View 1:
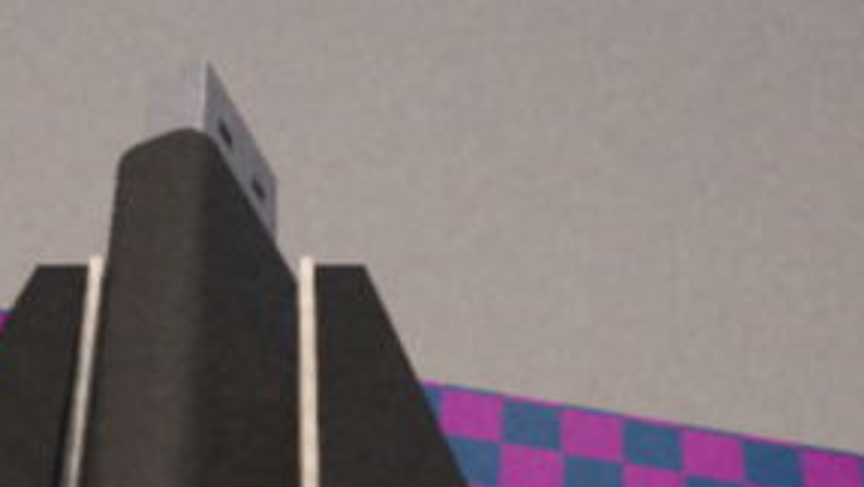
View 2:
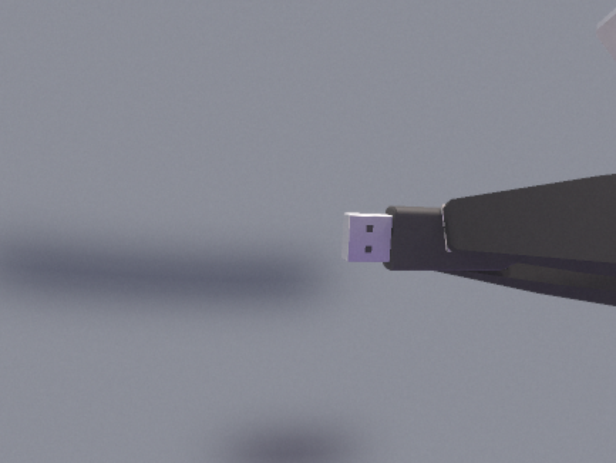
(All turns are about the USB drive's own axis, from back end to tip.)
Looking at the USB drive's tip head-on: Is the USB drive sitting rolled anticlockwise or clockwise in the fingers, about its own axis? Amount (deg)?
25° clockwise
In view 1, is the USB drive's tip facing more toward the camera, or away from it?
Away
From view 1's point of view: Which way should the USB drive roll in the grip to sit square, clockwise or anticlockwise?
Clockwise
